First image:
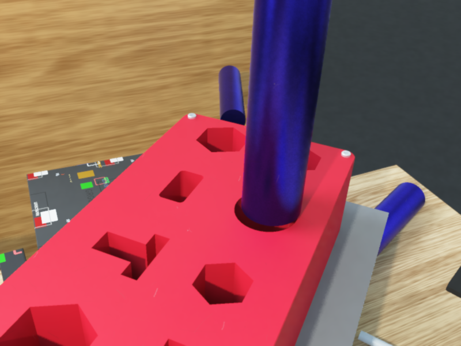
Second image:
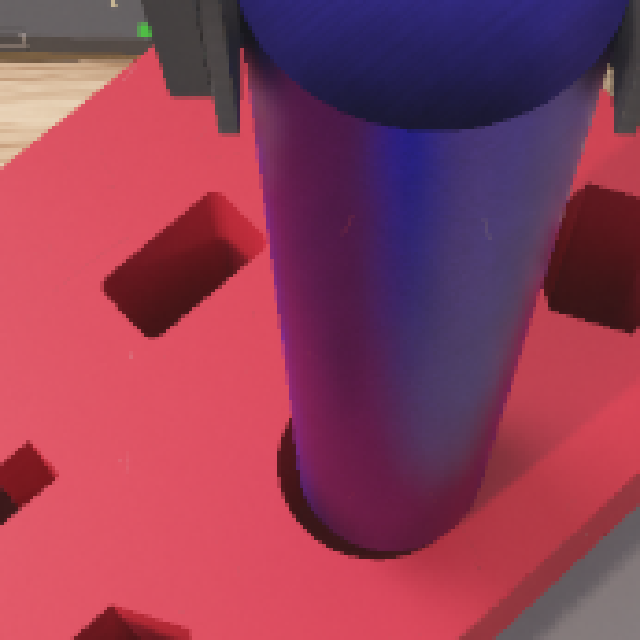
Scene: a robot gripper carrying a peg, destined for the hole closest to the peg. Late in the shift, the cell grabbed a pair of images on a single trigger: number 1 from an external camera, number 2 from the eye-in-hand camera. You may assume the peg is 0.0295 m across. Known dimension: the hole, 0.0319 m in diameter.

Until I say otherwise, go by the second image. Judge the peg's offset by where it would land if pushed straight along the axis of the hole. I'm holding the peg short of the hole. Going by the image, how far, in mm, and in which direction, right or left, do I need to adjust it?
2.3 mm, left
